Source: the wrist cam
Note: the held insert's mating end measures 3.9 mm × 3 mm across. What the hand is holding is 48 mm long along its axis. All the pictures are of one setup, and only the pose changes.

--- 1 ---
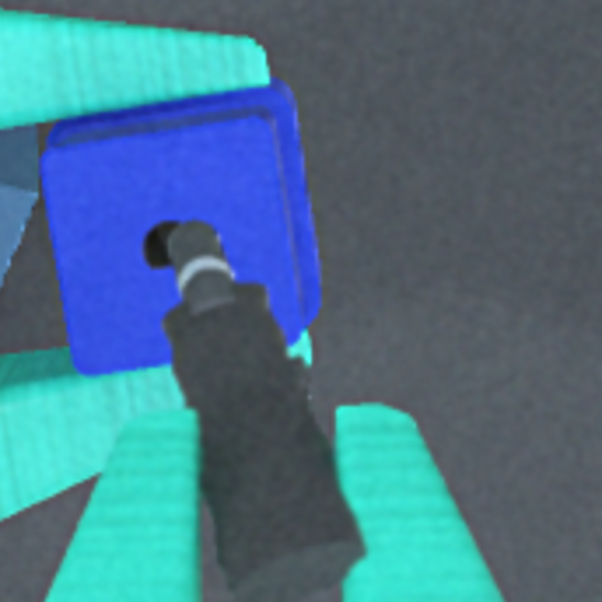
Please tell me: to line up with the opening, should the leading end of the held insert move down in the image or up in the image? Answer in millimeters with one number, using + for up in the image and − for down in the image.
-2.0
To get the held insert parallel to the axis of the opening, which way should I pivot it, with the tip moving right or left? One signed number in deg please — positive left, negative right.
-10

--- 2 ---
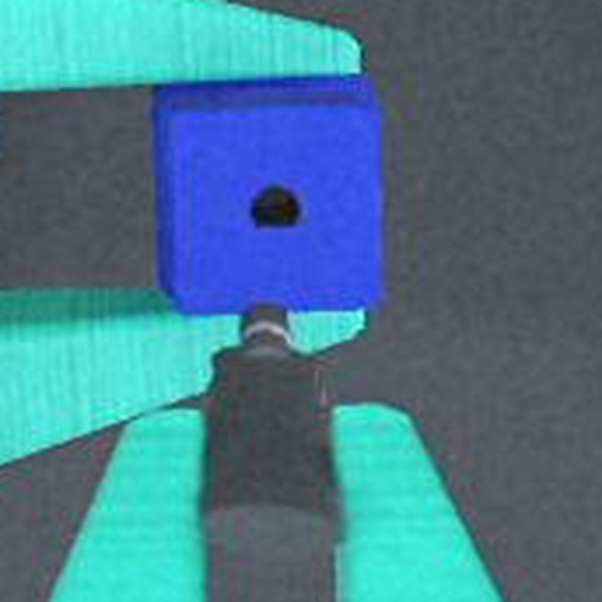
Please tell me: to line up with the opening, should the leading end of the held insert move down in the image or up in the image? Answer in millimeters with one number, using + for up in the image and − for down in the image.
4.5
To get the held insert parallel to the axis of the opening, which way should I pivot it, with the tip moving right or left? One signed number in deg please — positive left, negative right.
3

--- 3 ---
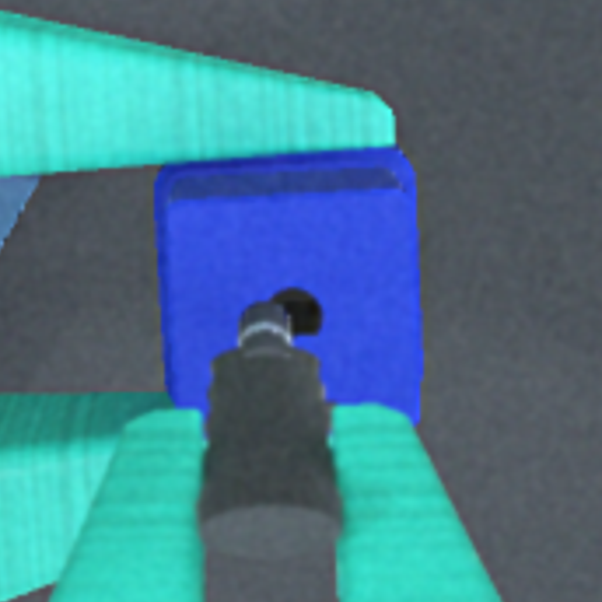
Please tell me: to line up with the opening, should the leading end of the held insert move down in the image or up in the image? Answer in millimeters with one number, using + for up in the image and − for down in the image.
0.2
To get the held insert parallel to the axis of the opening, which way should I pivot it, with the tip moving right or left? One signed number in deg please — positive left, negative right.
0
